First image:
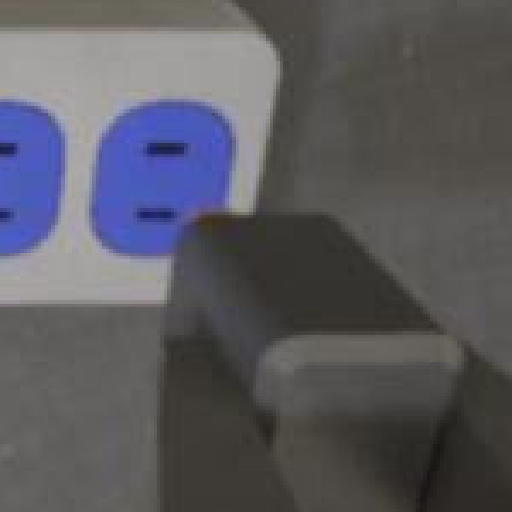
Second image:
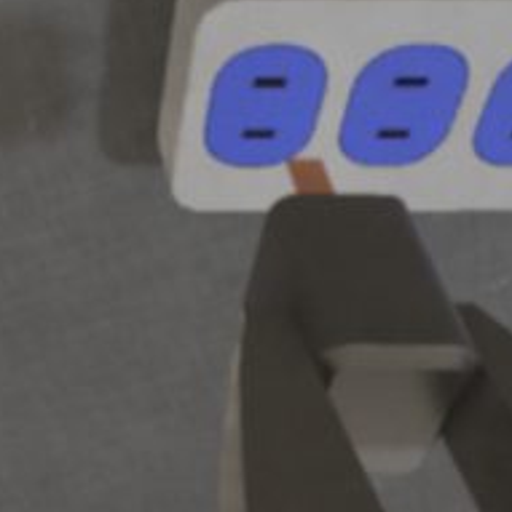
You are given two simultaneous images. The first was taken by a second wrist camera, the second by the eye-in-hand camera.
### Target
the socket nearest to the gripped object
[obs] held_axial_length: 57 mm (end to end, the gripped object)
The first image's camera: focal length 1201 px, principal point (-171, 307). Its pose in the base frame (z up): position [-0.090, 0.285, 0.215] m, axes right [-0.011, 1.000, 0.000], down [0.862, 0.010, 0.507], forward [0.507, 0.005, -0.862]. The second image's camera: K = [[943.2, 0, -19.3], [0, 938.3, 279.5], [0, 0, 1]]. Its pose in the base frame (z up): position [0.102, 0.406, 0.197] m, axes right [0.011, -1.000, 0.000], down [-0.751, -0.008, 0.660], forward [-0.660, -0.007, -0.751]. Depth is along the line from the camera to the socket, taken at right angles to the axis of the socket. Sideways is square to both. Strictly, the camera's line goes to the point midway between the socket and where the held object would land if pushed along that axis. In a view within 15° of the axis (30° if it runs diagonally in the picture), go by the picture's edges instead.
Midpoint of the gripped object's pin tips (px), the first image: (203, 249)
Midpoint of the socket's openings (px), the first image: (161, 182)
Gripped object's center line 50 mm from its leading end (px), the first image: (327, 426)
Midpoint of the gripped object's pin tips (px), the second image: (295, 187)
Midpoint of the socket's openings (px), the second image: (264, 109)
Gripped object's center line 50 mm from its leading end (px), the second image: (366, 388)
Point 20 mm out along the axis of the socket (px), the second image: (287, 161)
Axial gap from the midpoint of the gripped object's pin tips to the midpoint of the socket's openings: 27.3 mm
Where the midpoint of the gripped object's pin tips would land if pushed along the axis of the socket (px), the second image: (263, 112)
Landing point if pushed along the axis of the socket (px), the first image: (161, 177)

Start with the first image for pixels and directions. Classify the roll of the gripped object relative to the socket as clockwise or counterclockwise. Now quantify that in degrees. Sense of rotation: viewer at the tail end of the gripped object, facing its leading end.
0°

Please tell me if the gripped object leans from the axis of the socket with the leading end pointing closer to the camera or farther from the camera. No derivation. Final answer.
Farther

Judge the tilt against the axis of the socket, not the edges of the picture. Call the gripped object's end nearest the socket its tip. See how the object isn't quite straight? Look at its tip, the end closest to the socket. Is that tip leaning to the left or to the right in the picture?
Left

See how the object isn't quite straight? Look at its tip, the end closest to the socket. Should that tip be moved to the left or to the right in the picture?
Right

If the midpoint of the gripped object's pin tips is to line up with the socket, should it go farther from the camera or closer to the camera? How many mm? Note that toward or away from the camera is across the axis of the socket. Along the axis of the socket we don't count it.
Farther, 0.8 mm

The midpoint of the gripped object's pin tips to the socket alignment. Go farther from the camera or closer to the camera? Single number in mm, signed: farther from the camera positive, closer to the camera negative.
0.8

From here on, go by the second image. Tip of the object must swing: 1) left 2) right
1
